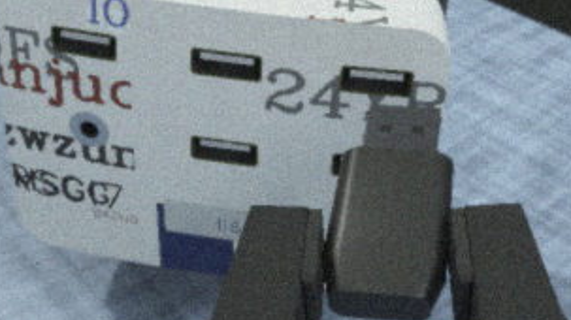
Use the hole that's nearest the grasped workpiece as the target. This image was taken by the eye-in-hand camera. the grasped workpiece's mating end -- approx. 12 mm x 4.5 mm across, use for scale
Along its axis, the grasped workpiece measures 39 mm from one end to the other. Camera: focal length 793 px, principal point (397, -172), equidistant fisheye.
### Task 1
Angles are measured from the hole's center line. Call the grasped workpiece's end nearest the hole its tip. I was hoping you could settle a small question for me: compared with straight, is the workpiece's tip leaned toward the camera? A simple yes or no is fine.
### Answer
Yes

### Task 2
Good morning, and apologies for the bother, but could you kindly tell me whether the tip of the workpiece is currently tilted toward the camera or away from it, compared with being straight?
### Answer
Toward

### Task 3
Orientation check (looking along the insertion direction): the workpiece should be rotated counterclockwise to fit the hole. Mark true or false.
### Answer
False

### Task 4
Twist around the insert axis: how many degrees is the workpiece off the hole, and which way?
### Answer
7°, counterclockwise

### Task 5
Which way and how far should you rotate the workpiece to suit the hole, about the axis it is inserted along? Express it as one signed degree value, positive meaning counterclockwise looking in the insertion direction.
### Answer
-7°

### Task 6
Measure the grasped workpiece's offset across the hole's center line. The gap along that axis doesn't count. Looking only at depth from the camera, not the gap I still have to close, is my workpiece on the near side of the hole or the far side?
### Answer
It's on the far side.

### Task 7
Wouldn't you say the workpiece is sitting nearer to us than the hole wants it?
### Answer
No

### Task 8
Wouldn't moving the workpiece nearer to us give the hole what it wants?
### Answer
Yes

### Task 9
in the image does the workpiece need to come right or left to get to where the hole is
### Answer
left

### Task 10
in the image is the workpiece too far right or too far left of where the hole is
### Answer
too far right

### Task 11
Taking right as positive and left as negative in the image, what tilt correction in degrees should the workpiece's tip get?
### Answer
-7°

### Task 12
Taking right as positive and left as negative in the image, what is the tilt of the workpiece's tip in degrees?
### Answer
7°
